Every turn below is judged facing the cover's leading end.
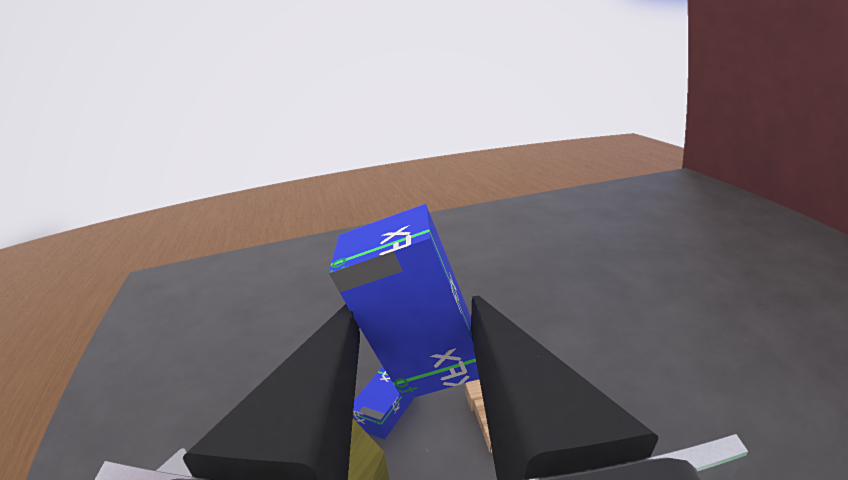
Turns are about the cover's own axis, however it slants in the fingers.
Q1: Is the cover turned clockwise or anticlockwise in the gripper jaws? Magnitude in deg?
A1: 19° clockwise

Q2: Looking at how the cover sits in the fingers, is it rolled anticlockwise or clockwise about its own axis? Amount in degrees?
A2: 19° clockwise
